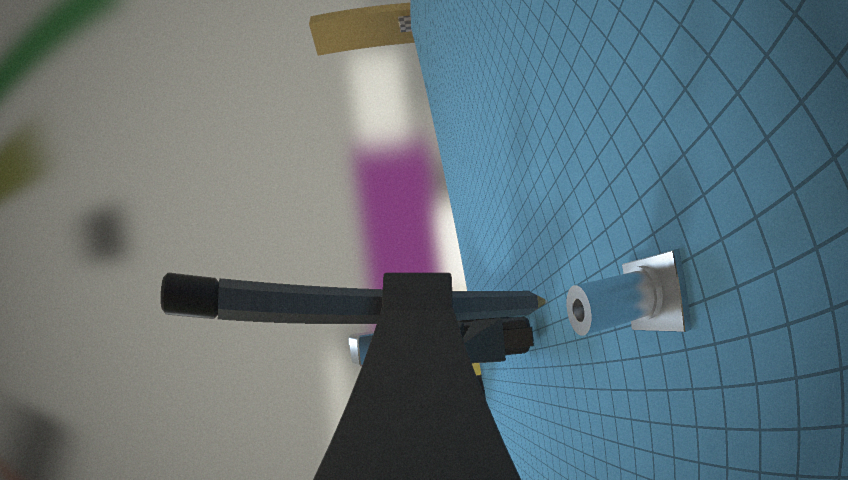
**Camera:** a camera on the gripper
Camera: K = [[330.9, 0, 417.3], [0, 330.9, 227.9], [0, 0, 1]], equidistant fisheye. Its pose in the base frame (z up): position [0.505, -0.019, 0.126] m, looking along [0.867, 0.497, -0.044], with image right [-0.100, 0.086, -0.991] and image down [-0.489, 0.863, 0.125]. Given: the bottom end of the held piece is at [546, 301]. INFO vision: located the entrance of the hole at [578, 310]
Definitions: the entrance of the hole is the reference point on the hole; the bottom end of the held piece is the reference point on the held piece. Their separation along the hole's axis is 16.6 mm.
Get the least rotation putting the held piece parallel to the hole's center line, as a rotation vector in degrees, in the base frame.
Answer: [-27, 20, 0]
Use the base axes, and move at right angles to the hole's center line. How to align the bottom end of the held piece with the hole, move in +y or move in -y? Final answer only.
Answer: +y
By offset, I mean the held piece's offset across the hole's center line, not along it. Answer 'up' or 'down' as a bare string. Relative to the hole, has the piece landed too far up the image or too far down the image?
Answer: up
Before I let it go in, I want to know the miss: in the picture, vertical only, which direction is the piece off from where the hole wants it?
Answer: Up
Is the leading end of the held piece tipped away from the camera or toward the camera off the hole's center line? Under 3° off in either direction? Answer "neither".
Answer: away
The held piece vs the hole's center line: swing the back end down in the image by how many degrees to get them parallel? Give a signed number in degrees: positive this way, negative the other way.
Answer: 3
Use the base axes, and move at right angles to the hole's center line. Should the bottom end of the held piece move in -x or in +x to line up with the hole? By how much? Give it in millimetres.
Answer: -x, 3.9 mm
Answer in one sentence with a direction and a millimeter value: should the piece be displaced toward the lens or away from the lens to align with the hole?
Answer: It should be displaced 2.6 mm away from the lens.
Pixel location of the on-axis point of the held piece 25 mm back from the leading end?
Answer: [512, 303]
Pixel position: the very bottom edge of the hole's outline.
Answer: [580, 322]
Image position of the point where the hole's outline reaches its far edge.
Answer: [573, 311]
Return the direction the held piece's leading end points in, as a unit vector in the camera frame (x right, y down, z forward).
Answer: [0.83, 0.12, 0.55]
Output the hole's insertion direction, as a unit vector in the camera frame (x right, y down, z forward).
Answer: [0.99, -0.12, 0.04]
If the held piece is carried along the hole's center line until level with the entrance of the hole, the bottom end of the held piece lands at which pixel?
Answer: [577, 294]
